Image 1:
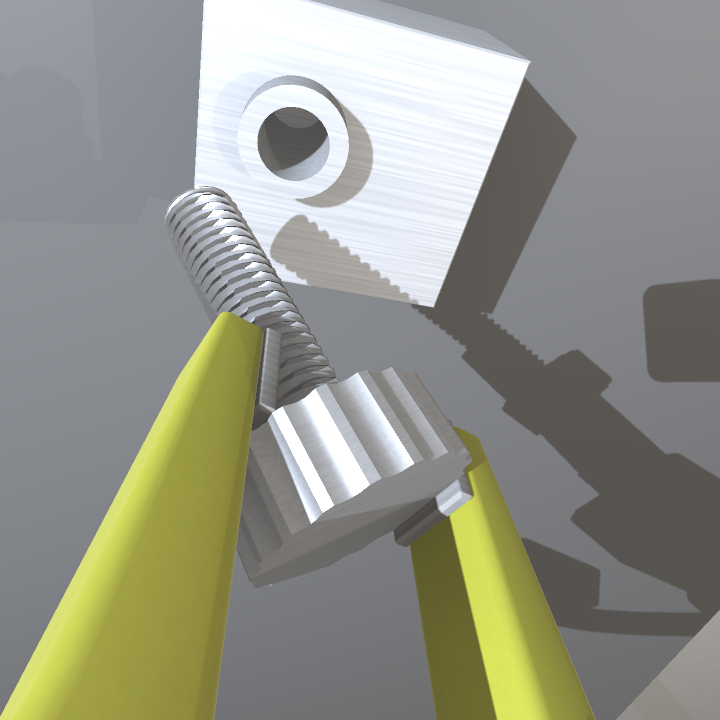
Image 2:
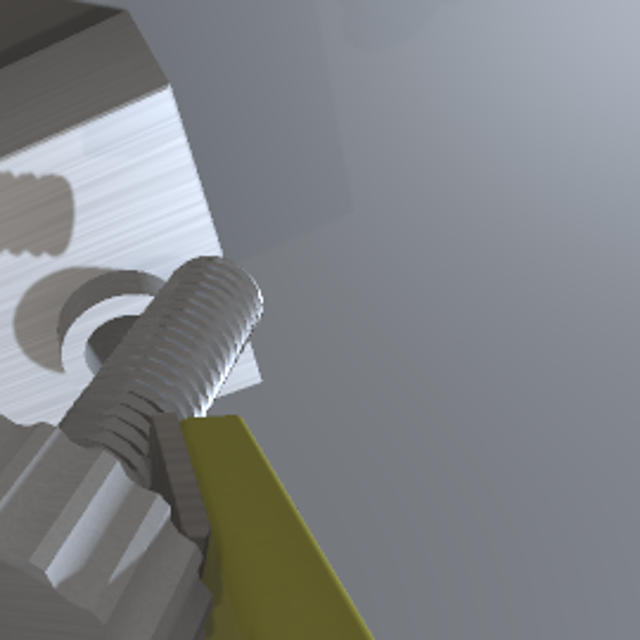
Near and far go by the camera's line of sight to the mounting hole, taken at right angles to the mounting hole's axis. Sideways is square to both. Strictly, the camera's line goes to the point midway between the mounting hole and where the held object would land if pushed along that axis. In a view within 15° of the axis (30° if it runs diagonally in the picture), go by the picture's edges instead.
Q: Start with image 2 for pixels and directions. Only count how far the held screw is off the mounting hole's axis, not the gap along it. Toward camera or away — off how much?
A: 11.2 mm toward the camera.

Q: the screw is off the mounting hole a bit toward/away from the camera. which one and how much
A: toward, 11.2 mm

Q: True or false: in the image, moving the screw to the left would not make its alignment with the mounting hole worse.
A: True

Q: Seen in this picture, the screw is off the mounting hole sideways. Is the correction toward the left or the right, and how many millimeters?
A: Toward the left, 12.9 mm

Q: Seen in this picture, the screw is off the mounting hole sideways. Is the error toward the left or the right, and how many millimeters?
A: Toward the right, 12.9 mm

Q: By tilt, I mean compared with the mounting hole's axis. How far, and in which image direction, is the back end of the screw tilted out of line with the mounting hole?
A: 30° to the left

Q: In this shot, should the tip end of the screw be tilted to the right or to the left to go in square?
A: It should be tilted to the left.

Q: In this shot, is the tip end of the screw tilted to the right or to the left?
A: It's tilted to the right.
